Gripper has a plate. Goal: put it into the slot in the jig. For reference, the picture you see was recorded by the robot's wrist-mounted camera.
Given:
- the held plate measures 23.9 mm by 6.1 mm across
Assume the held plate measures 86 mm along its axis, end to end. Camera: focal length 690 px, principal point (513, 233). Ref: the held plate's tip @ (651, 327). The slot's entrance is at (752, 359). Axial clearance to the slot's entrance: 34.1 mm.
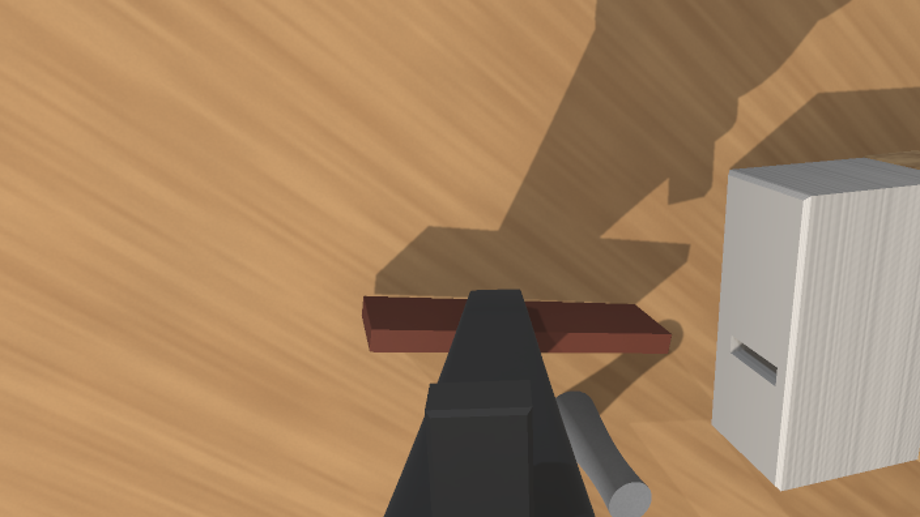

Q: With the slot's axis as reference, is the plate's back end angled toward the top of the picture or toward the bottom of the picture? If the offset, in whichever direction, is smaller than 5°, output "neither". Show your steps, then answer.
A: Tip at (651, 327)
50 mm back along its center line: (494, 324)
If it were straight, that would be at (493, 351)
The difference has a component of 25.5 px toward the top of the picture
At about 3.53 px/mm, that's 25.5 / 3.53 = 7.2 mm
Its back end leans asin(7.2 / 50) = 8° that way, so its tip points toward the bottom of the picture
Final answer: up
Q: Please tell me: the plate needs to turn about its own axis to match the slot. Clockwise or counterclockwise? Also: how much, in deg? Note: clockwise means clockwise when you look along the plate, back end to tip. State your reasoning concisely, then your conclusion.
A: Across its tip, its midline runs from (649, 336) to (652, 318)
Matched to the slot, that would run from (649, 336) to (652, 318)
So it's rolled about 0°
Final answer: 0°
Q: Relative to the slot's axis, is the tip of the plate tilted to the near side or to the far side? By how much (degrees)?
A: far side, 5°
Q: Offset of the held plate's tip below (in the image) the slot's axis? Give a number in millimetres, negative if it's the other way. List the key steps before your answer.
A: Tip at (651, 327), slot at (752, 359)
Gap along the axis ≈ 34.1 mm
Pushed straight in, it lands at (748, 312)
Its miss has a component of 47.1 px toward the top of the picture
Scale that way ≈ 3.2 px/mm
Offset = 47.1 / 3.2 = 14.7 mm
Final answer: -14.7
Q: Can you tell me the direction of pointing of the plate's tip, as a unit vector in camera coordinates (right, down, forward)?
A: [0.95, 0.06, 0.31]
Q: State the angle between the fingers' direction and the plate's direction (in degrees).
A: 75°
